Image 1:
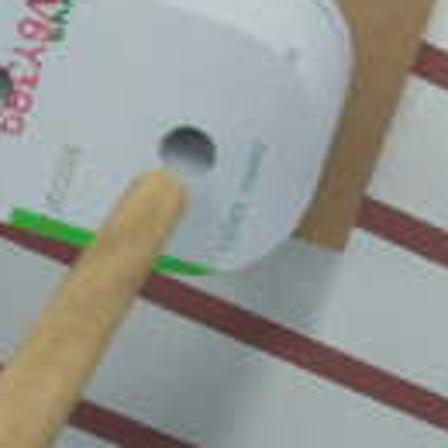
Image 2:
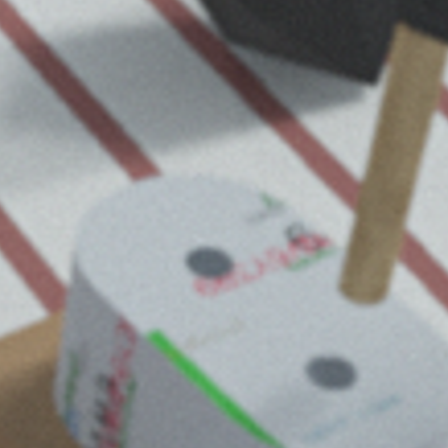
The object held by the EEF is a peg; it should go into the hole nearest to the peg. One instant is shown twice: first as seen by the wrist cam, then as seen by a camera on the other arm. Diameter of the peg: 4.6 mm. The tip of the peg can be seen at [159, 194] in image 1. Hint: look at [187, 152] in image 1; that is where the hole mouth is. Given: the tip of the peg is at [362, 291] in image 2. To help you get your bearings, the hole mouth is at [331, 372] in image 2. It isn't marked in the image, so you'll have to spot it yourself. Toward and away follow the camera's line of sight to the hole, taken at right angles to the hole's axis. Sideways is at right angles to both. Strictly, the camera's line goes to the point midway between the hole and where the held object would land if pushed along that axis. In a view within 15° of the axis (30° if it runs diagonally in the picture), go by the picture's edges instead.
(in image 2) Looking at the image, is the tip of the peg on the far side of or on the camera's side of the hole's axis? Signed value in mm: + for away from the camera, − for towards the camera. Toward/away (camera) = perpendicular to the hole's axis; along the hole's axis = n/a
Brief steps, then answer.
Image 2: tip at [362, 291], hole at [331, 372]
Image 1: tip at [159, 194], hole at [187, 152]
Let g be the gap along the axis, d the offset away from image 2's camera, and s the offset to the right in image 2
s ≈ 1.0 mm
In image 2 it looks 7.8 mm out along the axis: 0.74 g + 0.67 d = 7.8
In image 1 it looks 3.7 mm out along the axis: 0.5 g - 0.51 d - 0.69 s = 3.7
Solving: g = 9.7 mm, d = 0.9 mm
So: 0.9
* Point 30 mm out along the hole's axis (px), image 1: [41, 387]
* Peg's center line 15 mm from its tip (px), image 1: [85, 312]
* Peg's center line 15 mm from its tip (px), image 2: [394, 160]
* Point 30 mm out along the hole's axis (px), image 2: [393, 113]
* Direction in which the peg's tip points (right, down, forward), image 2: [0.02, 0.71, 0.70]
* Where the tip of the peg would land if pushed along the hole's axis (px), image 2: [343, 368]
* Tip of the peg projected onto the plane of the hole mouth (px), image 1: [193, 140]
